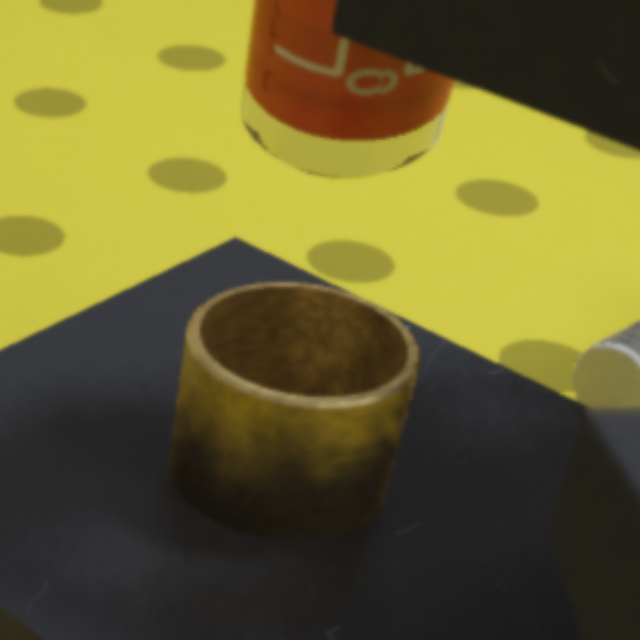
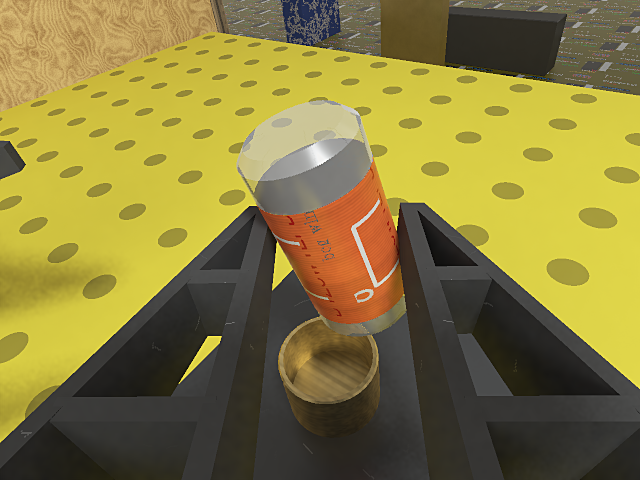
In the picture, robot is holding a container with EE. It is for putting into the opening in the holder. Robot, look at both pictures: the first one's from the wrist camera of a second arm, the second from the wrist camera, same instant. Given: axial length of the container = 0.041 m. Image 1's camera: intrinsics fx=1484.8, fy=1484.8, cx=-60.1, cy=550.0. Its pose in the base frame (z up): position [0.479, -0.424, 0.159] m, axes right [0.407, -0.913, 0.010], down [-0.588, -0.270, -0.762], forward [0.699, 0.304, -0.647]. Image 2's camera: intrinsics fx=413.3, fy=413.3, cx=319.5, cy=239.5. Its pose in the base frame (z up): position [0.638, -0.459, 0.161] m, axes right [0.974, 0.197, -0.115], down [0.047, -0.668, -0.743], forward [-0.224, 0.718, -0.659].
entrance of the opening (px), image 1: (303, 338)
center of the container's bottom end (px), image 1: (337, 128)
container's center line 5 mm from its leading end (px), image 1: (345, 87)
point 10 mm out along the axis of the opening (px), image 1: (319, 255)
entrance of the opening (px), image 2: (327, 354)
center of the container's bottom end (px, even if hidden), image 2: (366, 300)
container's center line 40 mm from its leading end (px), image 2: (295, 136)
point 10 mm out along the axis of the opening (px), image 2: (323, 330)
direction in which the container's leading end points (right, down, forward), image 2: [0.34, 0.71, 0.62]
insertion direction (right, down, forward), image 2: [0.12, 0.74, 0.66]
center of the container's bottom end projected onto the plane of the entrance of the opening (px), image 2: (370, 352)
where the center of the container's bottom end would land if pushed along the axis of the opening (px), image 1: (306, 290)
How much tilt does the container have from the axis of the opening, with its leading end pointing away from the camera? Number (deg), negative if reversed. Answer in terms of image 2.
-1
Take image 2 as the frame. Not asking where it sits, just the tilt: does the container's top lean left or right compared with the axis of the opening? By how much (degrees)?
left, 13°
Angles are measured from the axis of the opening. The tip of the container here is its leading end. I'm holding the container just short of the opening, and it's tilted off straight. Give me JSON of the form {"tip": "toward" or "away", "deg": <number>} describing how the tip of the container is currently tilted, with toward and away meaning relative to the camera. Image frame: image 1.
{"tip": "away", "deg": 13}
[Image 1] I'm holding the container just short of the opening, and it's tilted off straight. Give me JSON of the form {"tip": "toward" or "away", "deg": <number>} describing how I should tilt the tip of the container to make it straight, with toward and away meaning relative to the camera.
{"tip": "toward", "deg": 13}
